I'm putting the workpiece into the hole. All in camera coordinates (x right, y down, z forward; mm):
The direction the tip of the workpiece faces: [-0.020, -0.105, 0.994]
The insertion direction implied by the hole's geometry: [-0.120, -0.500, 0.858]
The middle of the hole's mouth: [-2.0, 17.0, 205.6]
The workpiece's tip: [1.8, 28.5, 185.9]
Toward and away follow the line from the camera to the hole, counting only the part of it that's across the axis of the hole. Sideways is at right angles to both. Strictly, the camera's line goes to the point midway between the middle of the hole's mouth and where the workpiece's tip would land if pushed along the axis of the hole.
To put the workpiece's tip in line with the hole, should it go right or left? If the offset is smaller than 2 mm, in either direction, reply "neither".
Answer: neither
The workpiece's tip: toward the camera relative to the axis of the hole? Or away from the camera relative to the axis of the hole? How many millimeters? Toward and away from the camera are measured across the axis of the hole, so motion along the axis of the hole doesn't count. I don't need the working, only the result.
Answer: 0 mm
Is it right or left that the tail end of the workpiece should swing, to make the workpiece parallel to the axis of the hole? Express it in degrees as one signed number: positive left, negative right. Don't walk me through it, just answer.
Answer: -1
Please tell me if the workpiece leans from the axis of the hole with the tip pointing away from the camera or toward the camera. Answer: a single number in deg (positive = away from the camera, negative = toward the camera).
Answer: 25
